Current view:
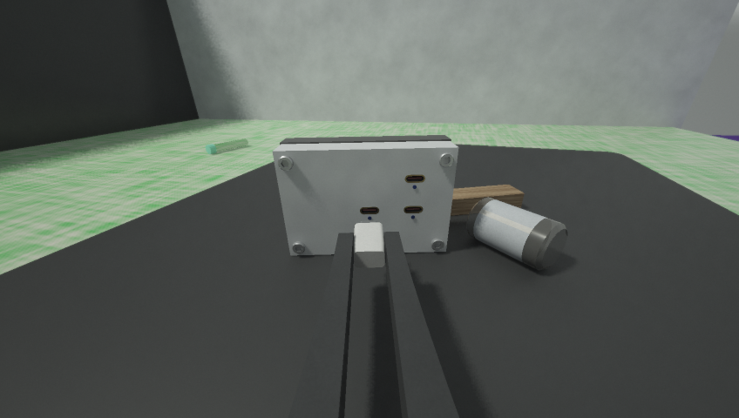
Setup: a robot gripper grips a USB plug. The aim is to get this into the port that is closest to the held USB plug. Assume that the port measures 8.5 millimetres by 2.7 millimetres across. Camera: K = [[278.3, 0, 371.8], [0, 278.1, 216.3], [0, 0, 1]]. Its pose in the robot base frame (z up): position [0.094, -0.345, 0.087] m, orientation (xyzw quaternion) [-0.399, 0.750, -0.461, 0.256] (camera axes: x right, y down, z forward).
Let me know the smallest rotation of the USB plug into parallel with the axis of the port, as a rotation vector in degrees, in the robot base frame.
[0, 0, 0]

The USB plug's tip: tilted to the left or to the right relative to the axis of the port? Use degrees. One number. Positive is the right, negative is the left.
0

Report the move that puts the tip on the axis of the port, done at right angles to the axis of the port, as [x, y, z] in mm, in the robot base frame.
[-0.4, -0.6, 0.5]

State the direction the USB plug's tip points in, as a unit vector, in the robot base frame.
[0.85, -0.53, 0.00]

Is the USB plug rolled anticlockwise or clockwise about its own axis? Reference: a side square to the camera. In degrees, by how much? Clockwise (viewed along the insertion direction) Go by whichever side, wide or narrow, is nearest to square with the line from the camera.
0°
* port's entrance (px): (369, 210)
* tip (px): (368, 222)
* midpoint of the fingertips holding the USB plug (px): (368, 240)
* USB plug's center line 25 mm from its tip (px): (369, 252)
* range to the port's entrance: 14.2 cm
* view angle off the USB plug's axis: 28°
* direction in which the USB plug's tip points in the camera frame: [-0.02, -0.44, 0.90]
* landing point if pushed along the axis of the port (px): (368, 211)
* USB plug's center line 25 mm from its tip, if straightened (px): (369, 252)
